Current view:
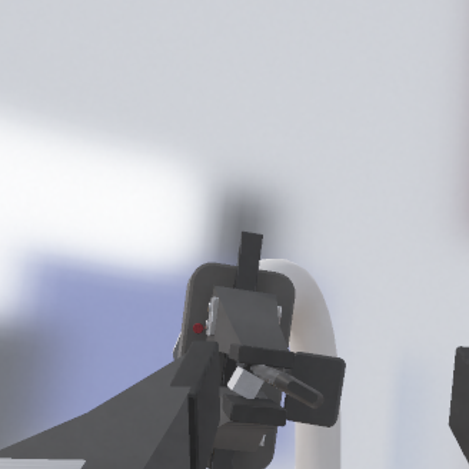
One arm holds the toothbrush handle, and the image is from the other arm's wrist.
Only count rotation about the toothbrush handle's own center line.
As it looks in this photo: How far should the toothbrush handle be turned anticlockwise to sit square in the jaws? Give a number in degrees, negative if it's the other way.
23
